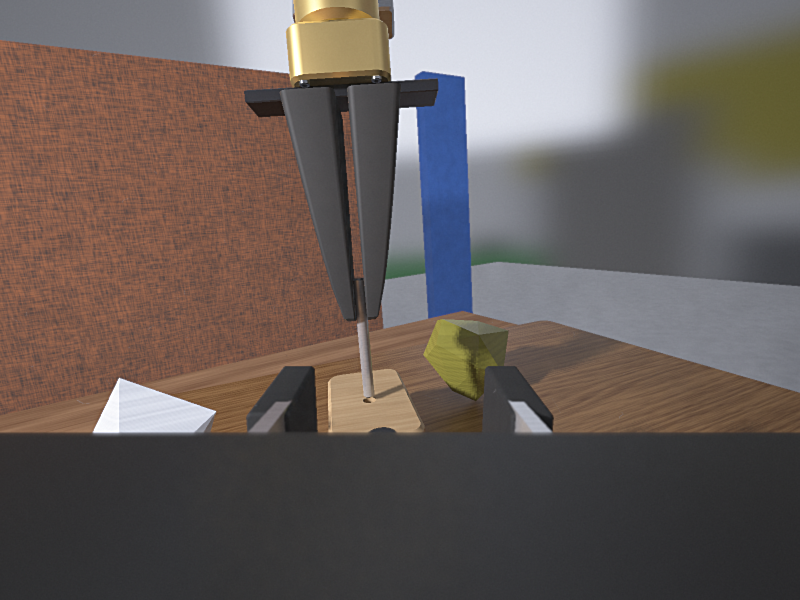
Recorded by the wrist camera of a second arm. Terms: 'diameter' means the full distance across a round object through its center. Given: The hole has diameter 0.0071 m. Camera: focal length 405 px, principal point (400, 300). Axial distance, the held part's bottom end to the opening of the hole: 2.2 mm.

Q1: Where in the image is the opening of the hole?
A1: (369, 399)

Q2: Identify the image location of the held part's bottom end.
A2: (369, 396)

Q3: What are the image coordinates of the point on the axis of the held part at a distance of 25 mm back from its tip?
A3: (365, 353)

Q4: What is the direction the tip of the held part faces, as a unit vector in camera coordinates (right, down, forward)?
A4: [0.07, 0.98, 0.20]

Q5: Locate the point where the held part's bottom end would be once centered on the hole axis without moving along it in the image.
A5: (369, 396)

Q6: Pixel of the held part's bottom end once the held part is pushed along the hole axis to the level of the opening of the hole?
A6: (369, 399)

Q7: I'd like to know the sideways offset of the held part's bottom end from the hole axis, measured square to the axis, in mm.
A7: 0.0 mm
